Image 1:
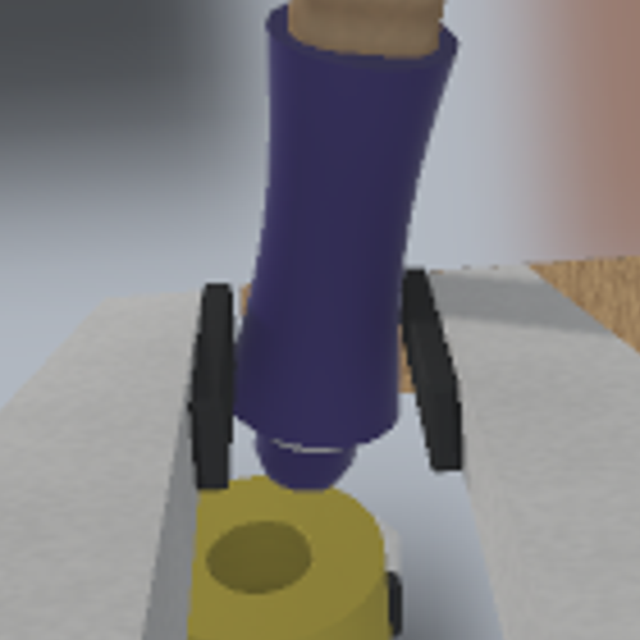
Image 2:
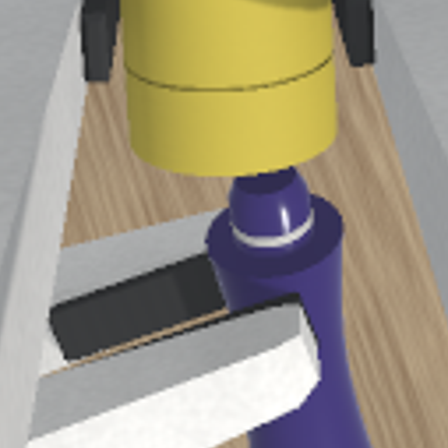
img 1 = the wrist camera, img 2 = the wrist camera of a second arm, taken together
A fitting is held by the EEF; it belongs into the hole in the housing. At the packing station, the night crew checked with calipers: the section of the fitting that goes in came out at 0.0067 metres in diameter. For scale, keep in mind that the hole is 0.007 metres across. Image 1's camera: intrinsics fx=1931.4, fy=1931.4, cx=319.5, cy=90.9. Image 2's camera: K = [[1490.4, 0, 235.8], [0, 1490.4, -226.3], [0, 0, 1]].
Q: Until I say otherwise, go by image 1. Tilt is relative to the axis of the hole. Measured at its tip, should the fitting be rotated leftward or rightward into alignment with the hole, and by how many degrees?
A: Rightward, 11°
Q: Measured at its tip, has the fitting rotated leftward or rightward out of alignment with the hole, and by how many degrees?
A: Leftward, 11°
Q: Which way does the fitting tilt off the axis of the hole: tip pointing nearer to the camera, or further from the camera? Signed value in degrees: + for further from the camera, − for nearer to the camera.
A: -4
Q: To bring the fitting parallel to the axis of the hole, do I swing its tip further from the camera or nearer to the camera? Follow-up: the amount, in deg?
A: further, 4°
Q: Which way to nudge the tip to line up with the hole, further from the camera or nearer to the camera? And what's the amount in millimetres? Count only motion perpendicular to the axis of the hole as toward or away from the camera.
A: nearer, 2 mm
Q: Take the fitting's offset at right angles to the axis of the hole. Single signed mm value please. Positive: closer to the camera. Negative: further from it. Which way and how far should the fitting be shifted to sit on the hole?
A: 2
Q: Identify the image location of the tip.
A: (302, 469)
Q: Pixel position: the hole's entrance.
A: (260, 555)
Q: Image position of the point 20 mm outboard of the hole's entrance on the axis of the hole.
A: (234, 304)
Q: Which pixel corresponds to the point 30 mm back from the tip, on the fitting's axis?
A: (360, 49)
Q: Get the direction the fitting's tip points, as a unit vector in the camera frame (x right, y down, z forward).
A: [-0.12, 0.91, 0.39]
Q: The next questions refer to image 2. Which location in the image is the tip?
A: (265, 176)
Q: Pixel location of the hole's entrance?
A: (233, 133)
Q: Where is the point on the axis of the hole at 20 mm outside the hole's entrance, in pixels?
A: (247, 366)
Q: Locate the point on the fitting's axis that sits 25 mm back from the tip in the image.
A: (303, 417)
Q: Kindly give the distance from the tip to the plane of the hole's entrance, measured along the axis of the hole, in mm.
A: 5 mm
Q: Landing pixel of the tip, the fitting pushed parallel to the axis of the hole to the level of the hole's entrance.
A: (261, 116)
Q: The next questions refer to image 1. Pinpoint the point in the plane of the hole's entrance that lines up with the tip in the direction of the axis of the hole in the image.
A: (307, 529)
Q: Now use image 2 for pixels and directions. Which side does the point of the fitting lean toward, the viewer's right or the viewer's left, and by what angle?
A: The viewer's left, 5°
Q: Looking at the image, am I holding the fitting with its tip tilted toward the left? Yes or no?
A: Yes
